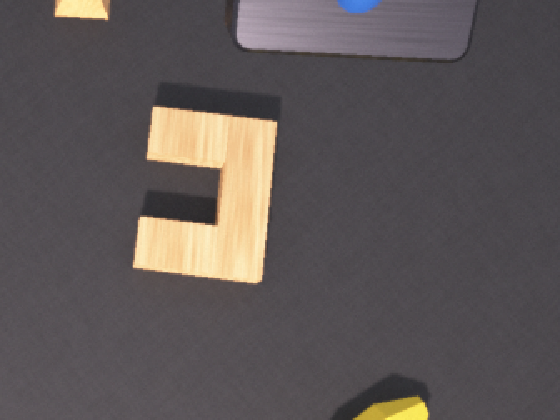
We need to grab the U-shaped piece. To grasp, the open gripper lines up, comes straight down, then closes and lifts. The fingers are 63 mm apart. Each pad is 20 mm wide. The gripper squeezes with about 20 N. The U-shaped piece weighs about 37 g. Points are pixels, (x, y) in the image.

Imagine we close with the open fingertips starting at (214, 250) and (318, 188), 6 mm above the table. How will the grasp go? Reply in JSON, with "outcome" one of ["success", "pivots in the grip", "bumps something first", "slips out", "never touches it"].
{"outcome": "bumps something first"}
